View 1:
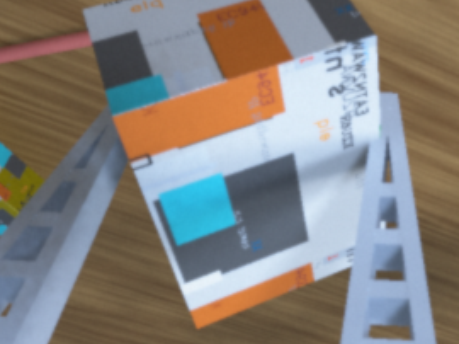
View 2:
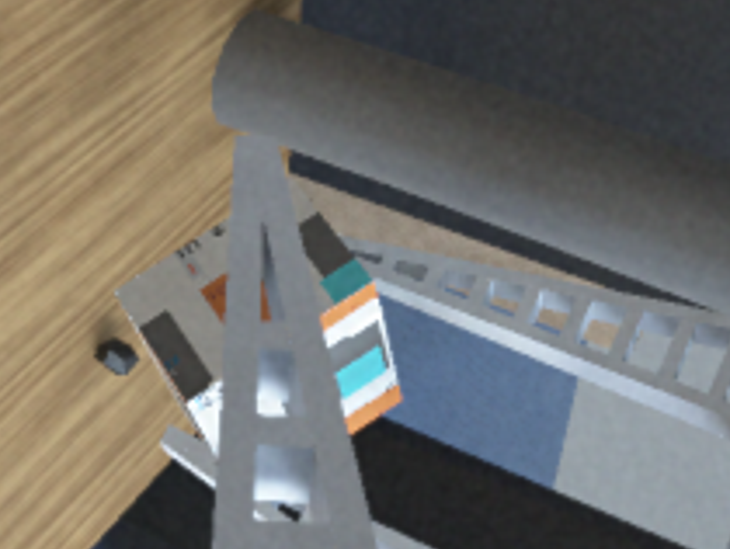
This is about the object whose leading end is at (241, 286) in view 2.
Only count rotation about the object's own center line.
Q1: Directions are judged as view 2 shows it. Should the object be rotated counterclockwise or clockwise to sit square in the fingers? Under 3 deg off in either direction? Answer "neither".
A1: counterclockwise

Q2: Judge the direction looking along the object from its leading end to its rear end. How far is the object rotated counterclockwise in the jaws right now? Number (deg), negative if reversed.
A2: -30

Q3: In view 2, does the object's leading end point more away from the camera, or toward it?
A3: toward

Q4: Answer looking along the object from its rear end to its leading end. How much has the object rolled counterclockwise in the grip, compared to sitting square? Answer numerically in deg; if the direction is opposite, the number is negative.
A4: 30
